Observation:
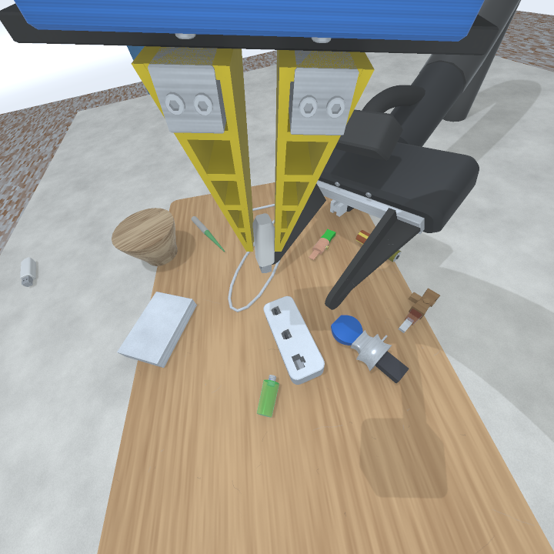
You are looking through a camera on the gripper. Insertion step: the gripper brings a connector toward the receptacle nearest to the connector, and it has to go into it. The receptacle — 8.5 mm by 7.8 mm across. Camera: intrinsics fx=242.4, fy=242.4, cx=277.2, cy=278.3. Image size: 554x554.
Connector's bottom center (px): (265, 268)
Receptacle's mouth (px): (275, 310)
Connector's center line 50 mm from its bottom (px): (263, 219)
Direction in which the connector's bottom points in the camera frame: [-0.02, 0.52, 0.85]
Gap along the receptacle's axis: 64 mm
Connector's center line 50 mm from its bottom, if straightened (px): (251, 216)
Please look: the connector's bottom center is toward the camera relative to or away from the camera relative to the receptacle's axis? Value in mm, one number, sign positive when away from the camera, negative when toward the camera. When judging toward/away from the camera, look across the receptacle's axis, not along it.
1
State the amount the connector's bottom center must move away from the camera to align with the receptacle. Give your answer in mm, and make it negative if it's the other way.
-1
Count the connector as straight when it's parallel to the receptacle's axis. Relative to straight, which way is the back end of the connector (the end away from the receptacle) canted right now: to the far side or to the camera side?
Camera side
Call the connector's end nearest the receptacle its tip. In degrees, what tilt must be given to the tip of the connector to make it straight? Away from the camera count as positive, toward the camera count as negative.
-6°
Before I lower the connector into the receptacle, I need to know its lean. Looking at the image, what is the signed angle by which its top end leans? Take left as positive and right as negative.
-7°
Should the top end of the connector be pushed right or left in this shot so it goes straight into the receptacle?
Left.
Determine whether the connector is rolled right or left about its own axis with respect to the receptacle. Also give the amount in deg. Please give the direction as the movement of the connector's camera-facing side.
Can't tell exactly from this view: probably between 7° left and 25° right. A closer look or another angle would help.
